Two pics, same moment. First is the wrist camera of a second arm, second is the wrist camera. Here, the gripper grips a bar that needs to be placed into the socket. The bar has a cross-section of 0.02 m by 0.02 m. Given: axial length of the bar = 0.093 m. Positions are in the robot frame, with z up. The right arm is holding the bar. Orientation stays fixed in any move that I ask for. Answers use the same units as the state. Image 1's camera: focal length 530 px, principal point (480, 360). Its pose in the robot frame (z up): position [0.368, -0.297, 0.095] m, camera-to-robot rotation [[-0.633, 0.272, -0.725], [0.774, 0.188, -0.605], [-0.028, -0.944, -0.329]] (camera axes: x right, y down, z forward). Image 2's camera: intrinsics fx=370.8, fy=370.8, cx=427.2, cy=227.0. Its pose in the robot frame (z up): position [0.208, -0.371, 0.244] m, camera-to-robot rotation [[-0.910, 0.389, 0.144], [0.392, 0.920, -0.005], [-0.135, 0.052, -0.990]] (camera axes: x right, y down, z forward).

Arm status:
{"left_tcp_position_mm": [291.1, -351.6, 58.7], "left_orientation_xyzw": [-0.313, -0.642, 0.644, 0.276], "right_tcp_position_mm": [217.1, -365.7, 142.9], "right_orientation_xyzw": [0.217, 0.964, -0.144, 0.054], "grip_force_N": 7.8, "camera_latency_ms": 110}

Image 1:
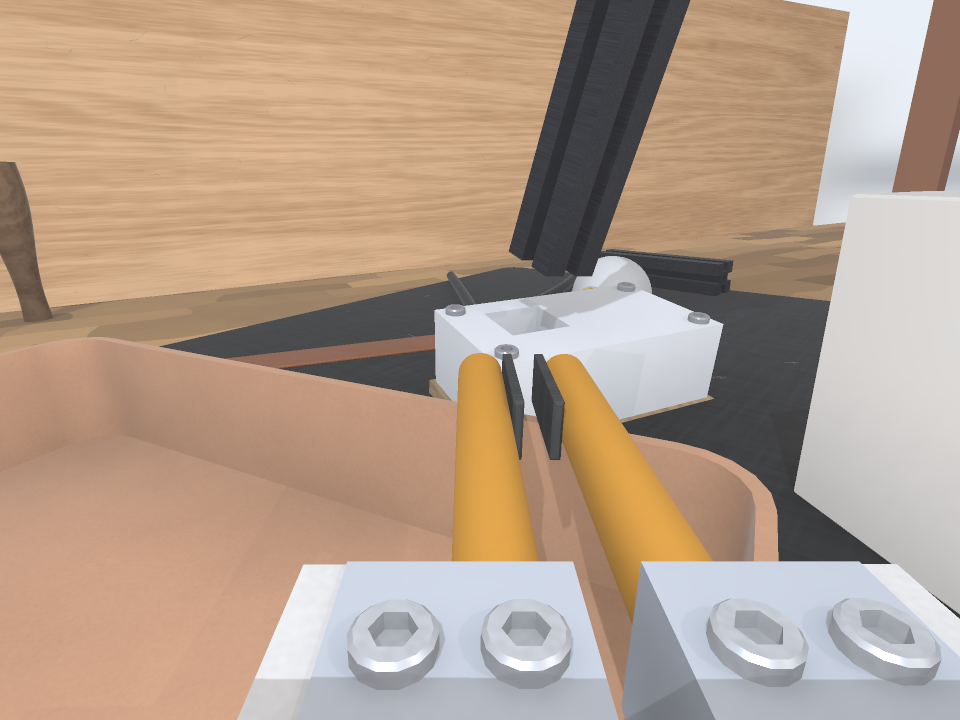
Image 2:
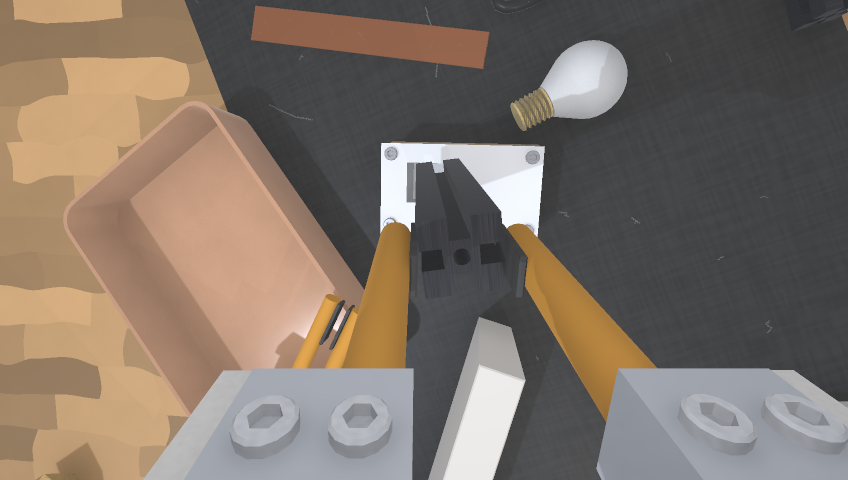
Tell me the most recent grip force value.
7.8 N

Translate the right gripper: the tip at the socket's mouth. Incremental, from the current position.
[7.9, -4.0, -17.6]
